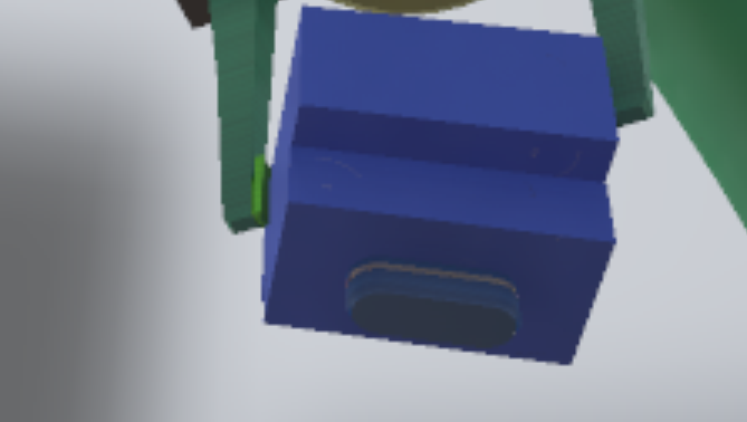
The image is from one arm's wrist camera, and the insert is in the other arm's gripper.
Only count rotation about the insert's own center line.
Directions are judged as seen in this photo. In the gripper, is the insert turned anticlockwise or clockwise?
Clockwise

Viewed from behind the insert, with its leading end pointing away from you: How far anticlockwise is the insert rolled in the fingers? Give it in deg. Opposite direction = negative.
31

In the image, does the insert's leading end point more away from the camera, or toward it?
Toward
